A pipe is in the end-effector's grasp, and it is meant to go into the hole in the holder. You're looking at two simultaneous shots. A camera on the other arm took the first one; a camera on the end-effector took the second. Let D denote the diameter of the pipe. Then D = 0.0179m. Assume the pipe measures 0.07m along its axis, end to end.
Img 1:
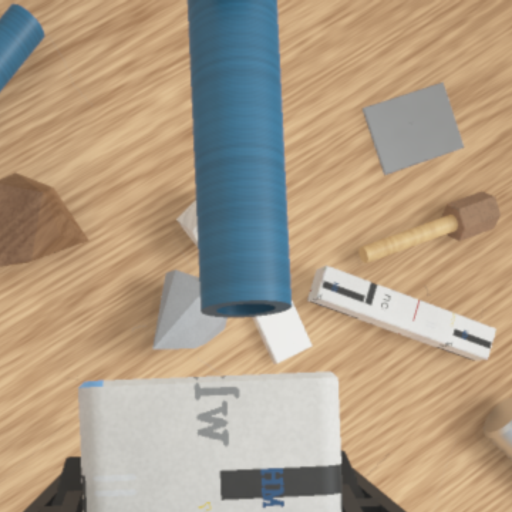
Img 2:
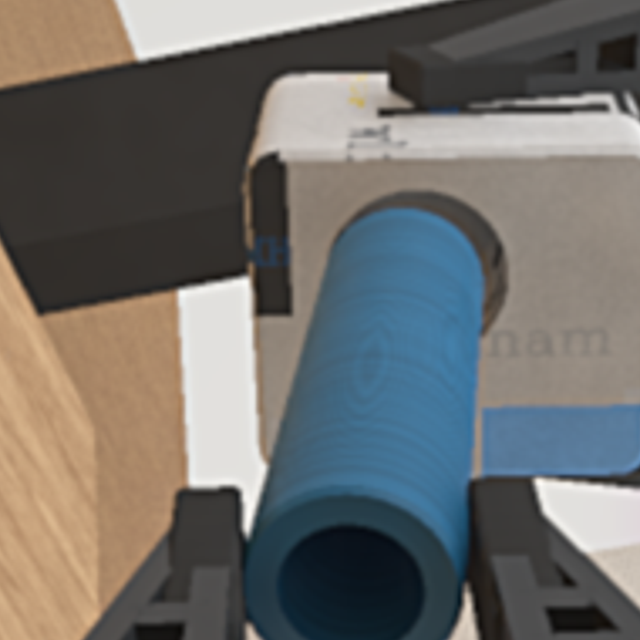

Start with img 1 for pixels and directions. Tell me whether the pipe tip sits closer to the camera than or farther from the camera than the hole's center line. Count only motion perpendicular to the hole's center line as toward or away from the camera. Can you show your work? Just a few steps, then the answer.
Img 1: leading end at (246, 309), hole at (228, 381)
Img 2: leading end at (403, 285), hole at (417, 278)
Let g be the gap along the axis, d the offset away from img 1's camera, and s the offset to the right in img 1
s ≈ 4.0 mm
In img 1 it looks 14.0 mm out along the axis: 1.0 g - 0.04 d = 14.0
In img 2 it looks -1.6 mm across the axis (right is positive): -0.99 d + 0.12 s = -1.6
Solving: g = 14.1 mm, d = 2.1 mm
Answer: Farther

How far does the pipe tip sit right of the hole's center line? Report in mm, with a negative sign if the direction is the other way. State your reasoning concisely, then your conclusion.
Leading end at (246, 309), hole at (228, 381)
Gap along the axis ≈ 14.1 mm
Pushed straight in, it lands at (249, 381)
Its miss has a component of 20.7 px right
Scale that way ≈ 5.13 px/mm
Offset = 20.7 / 5.13 = 4.0 mm
Answer: 4.0

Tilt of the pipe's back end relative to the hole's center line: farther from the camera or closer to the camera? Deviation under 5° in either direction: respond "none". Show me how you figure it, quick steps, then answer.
Leading end at (246, 309)
50 mm back along its center line: (234, 59)
If it were straight, that would be at (235, 52)
The difference has a component of 6.7 px farther from the camera
At about 2.26 px/mm, that's 6.7 / 2.26 = 3.0 mm
Its back end leans asin(3.0 / 50) = 3° that way, so its leading end points closer to the camera
Answer: none
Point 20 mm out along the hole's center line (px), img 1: (224, 278)
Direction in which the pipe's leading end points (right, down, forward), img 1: [0.04, 1.00, -0.04]
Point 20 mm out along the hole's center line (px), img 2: (418, 339)
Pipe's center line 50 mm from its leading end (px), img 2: (370, 478)
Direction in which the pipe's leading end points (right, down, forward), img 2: [0.07, -0.43, 0.90]
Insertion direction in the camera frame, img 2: [0.01, -0.43, 0.90]
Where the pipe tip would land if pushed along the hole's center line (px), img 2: (402, 245)

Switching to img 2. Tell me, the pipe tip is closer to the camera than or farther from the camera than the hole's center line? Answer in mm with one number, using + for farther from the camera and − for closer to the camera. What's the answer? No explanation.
-4.2
